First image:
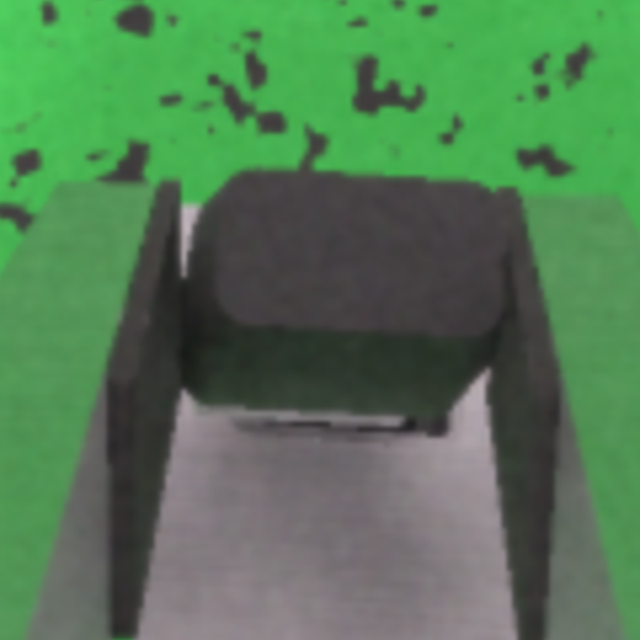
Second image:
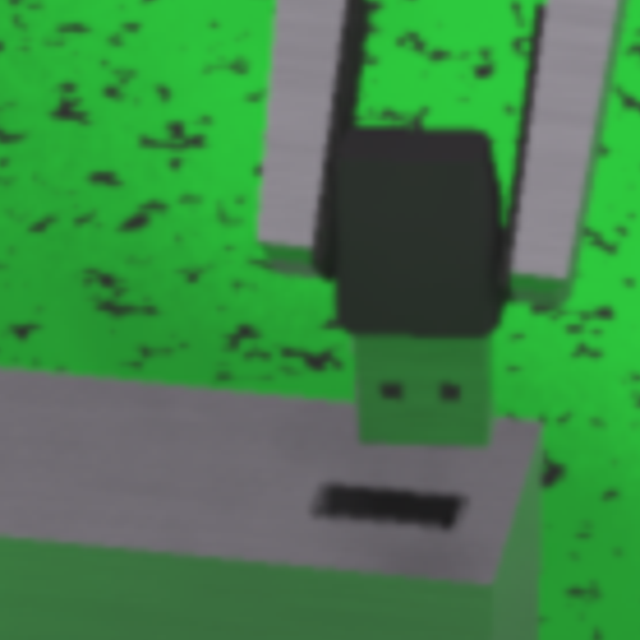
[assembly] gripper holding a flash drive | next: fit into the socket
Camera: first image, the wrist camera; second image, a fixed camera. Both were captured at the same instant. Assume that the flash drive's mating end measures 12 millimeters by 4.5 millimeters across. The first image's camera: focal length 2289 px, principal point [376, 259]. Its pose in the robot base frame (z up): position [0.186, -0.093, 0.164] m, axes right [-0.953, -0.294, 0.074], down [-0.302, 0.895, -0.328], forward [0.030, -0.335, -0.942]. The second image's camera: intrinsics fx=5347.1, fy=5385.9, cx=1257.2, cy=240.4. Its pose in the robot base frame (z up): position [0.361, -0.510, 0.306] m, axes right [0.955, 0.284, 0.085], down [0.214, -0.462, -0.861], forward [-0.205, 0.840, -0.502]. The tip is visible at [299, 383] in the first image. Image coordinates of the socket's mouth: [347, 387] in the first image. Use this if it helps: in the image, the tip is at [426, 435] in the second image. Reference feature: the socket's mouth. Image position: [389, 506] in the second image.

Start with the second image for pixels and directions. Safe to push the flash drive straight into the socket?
No. Swing the flash drive's rear end 3° right and 5° towards the camera, pivoting on its tip. Roll it 2° clockwise, as seen from its rear end. Move the flash drive 3 mm left and 1 mm towards the camera. Then push it straight in.
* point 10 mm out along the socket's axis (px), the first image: [358, 338]
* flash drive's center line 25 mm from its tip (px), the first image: [351, 274]
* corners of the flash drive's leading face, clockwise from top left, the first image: [196, 338], [405, 350], [403, 427], [192, 416]
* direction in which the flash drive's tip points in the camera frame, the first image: [-0.13, 0.25, 0.96]
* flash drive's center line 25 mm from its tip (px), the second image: [416, 187]
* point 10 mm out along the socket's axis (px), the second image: [389, 413]
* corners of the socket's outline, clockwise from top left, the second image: [326, 484], [463, 497], [453, 529], [314, 515]
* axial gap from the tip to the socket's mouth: 7 mm
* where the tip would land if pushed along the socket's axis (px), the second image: [426, 498]
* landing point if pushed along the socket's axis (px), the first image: [295, 414]
